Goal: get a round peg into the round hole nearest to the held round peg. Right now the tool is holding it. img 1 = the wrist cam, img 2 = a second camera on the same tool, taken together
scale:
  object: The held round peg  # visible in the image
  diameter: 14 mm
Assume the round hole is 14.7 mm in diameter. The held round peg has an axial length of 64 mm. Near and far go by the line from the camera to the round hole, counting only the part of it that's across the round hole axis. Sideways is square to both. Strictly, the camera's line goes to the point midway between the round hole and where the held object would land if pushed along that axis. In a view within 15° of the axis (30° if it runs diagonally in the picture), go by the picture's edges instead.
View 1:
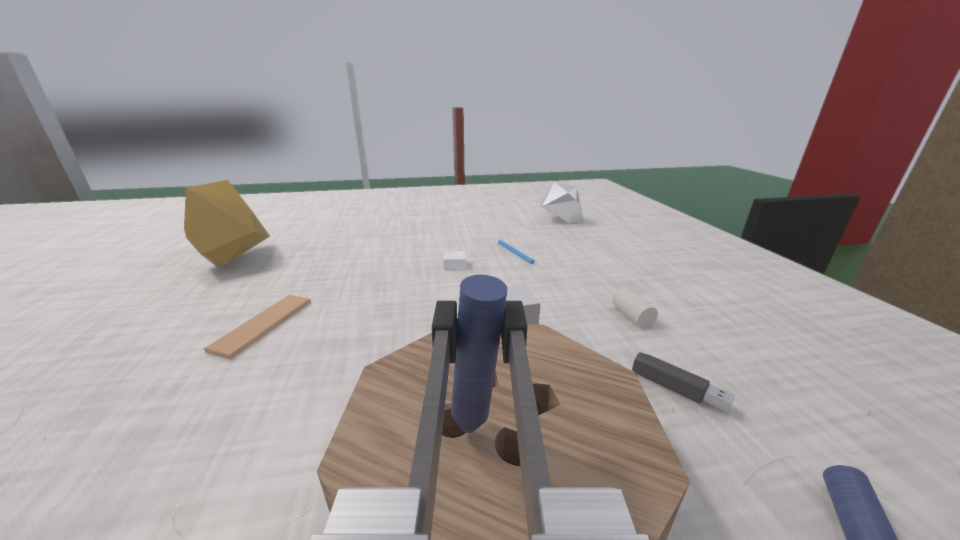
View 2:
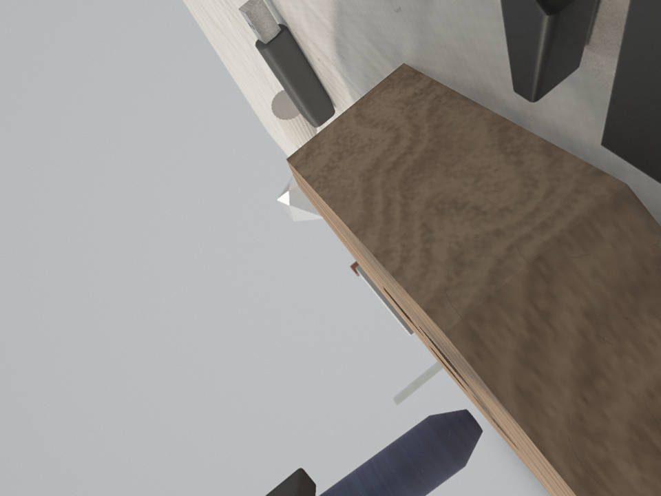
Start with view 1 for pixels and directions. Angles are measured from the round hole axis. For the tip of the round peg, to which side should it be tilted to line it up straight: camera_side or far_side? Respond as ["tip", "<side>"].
["tip", "camera_side"]
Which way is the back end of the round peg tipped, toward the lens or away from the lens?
Toward the lens
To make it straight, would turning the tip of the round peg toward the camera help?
Yes
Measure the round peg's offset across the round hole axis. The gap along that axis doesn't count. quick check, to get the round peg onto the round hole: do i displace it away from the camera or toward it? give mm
away from the camera, 7 mm
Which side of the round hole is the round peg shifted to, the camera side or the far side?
The camera side, 7 mm.
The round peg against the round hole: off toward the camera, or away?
toward the camera
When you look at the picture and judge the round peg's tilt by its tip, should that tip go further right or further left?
The tip should go further right.
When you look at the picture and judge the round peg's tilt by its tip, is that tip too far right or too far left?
The tip is too far left.
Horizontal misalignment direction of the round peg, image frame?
right
